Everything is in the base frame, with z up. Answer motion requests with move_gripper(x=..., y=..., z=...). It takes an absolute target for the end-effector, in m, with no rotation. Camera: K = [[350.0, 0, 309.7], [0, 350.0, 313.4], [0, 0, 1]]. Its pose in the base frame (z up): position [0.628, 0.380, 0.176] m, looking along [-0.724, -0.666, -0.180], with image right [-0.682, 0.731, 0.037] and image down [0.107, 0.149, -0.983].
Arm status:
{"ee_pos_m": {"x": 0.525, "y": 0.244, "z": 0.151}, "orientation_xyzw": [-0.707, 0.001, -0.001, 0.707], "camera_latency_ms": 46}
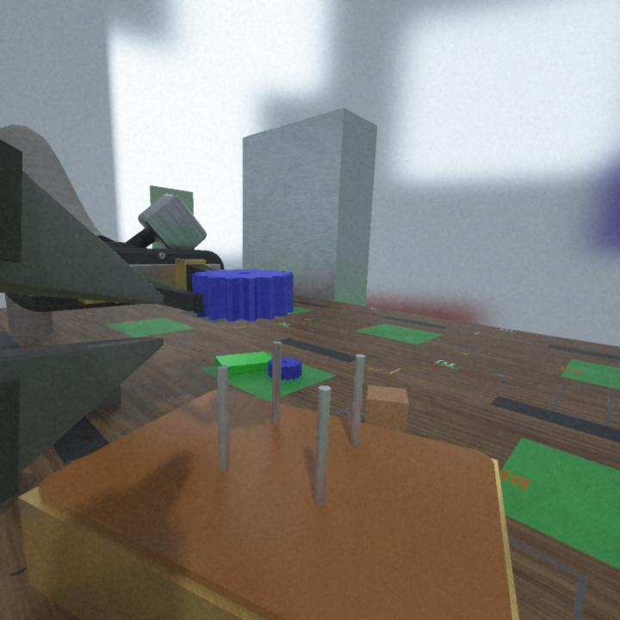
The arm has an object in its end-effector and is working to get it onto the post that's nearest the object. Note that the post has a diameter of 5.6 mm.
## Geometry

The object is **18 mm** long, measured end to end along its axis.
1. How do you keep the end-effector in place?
move_gripper(x=0.525, y=0.244, z=0.151)
